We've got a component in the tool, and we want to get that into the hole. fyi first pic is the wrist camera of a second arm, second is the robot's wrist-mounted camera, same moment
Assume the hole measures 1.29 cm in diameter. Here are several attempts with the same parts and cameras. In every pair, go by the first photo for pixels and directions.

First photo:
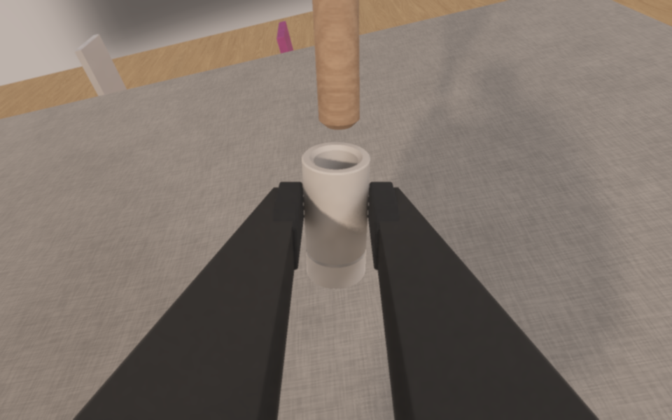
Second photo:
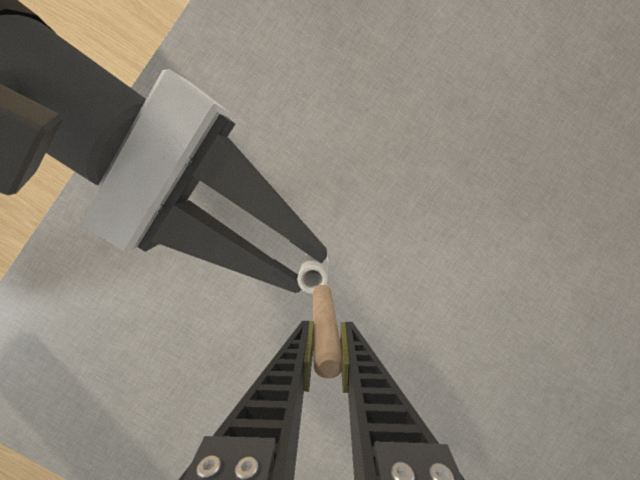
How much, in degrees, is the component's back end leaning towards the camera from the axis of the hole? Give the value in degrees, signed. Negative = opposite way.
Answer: -3
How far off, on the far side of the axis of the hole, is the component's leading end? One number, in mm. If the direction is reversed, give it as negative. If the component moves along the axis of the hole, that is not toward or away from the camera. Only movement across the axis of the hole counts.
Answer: 8.7
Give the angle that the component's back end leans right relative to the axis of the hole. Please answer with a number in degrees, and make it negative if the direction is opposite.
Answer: -2
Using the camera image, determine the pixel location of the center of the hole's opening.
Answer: (335, 156)
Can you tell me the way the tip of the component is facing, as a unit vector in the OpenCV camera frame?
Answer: [0.03, 0.86, 0.51]

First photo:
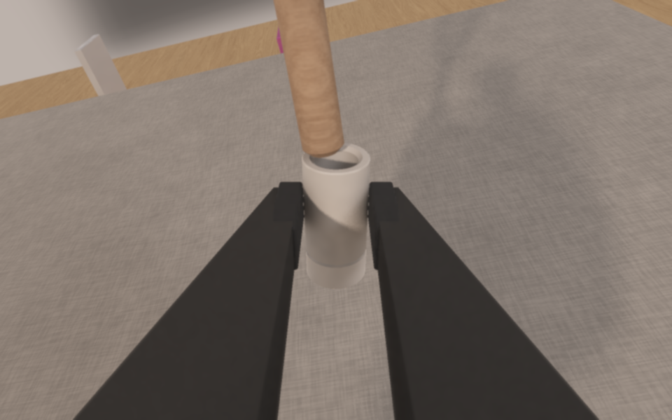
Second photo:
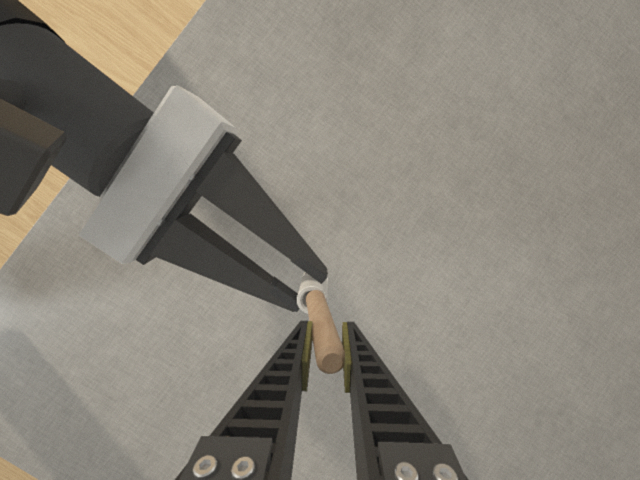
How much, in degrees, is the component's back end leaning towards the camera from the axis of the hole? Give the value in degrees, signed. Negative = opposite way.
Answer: -4
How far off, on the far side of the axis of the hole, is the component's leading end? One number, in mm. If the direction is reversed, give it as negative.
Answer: 0.1
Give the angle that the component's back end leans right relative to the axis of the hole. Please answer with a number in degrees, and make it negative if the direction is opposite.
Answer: -8
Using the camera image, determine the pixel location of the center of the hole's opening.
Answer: (335, 156)
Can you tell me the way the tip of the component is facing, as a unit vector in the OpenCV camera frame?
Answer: [0.14, 0.85, 0.50]

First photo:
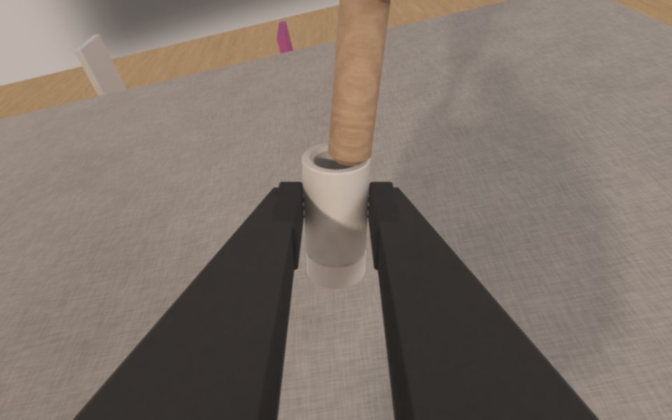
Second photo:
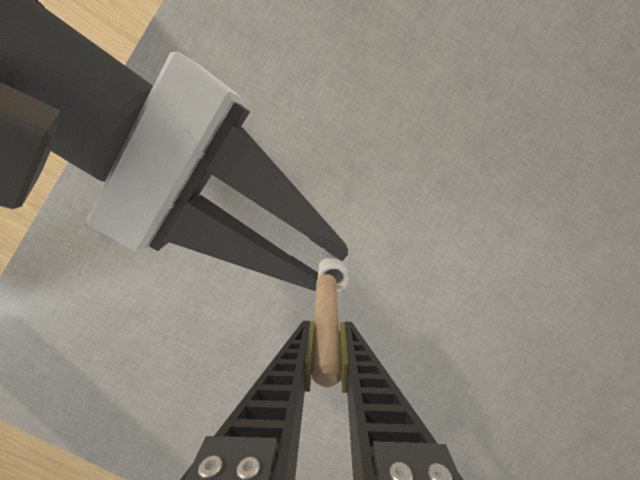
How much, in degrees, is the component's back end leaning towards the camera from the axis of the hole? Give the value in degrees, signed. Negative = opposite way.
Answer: -4
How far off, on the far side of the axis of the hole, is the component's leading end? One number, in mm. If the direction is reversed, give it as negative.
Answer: -2.9
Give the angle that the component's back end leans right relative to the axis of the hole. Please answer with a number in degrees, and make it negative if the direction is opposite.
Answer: 5
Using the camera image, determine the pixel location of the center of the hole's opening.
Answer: (335, 156)
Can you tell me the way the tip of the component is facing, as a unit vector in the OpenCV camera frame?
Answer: [-0.08, 0.86, 0.50]

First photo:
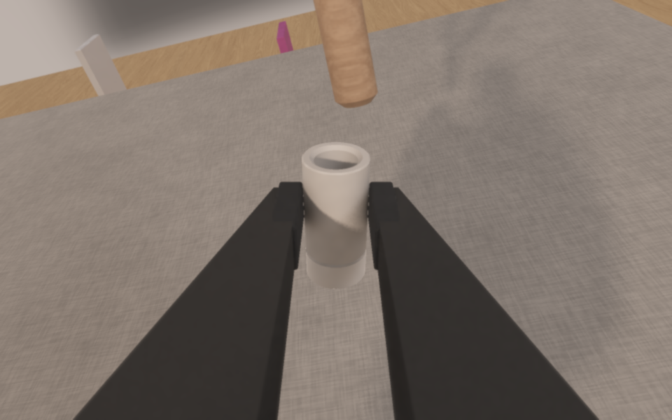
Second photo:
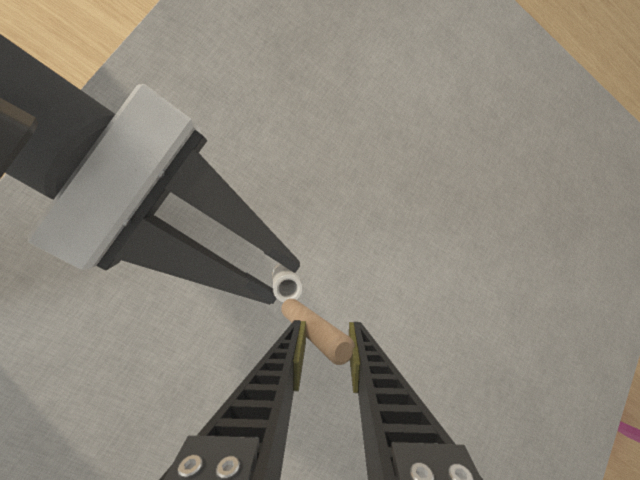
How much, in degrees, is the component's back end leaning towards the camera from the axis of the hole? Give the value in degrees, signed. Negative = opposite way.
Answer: -7
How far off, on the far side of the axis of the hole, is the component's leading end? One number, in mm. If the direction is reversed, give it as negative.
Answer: 4.5
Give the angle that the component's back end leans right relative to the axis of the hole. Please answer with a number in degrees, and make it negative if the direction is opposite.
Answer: -12
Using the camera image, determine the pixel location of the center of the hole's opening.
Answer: (335, 156)
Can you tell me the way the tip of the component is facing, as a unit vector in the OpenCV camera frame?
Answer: [0.21, 0.87, 0.44]
